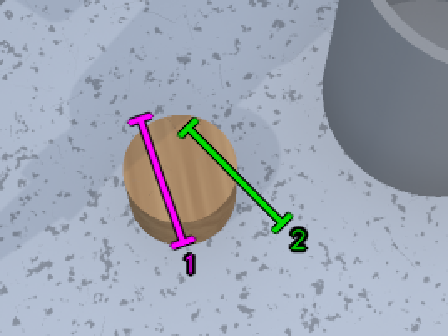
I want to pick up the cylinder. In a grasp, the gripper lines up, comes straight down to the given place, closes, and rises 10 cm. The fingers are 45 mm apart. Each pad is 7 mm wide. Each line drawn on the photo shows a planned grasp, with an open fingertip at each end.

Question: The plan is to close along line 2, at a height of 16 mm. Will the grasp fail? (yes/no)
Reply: yes
